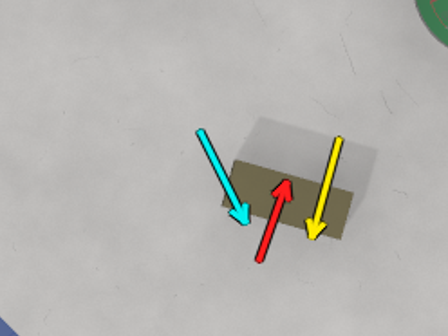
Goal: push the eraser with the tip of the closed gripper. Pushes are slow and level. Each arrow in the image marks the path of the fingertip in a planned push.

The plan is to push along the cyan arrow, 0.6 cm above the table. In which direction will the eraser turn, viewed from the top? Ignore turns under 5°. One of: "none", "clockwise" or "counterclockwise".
counterclockwise
